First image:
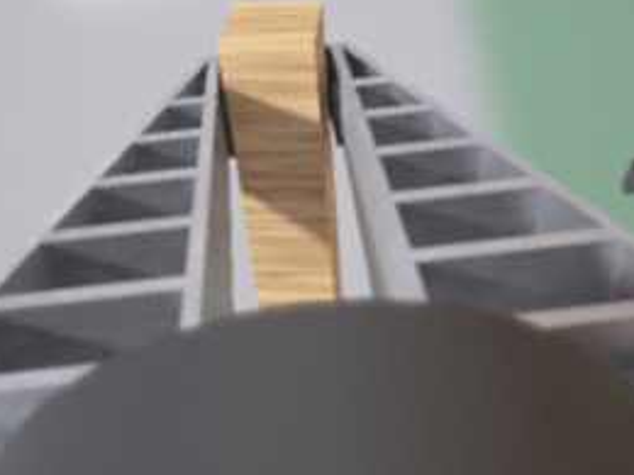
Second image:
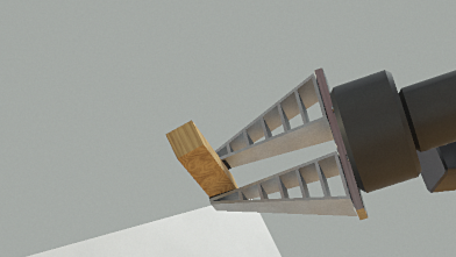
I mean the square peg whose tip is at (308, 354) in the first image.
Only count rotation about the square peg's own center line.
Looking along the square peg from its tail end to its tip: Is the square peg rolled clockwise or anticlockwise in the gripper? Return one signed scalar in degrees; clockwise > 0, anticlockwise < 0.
10.9

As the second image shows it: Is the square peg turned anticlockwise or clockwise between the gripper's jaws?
anticlockwise

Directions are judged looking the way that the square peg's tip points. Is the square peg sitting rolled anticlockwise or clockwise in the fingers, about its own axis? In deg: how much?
10.9° clockwise

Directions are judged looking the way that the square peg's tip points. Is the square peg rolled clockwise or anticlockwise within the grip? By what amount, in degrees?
10.9° clockwise
